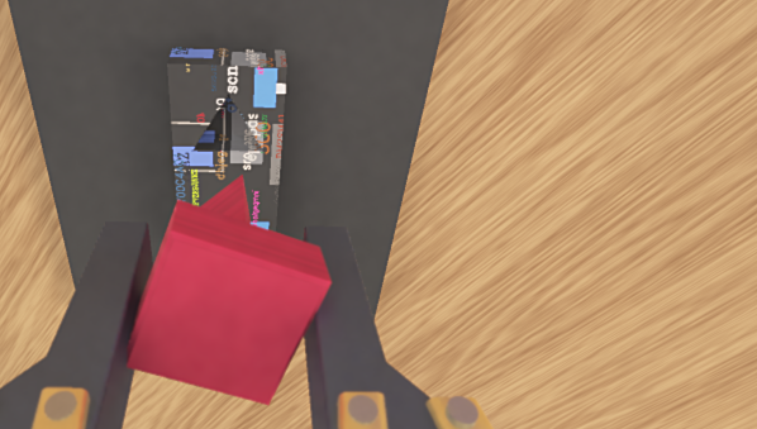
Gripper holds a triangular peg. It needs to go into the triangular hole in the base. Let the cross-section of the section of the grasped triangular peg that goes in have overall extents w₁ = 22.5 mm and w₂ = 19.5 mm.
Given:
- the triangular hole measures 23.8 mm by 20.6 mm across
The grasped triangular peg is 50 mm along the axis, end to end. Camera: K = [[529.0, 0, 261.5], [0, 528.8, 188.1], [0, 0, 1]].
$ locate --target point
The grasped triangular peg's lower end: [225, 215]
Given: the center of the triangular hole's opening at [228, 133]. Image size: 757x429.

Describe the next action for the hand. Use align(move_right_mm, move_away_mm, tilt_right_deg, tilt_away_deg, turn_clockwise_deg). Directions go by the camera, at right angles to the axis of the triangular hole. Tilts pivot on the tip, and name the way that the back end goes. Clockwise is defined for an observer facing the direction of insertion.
align(-1.1, -2.2, -1, 13, -20)

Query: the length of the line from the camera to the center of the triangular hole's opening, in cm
17.7 cm

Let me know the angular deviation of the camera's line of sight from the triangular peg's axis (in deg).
25 degrees

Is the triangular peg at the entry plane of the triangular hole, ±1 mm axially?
No

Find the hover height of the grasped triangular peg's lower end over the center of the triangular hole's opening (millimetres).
41.2 mm

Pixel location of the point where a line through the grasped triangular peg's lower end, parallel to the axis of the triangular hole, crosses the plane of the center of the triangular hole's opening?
[231, 139]
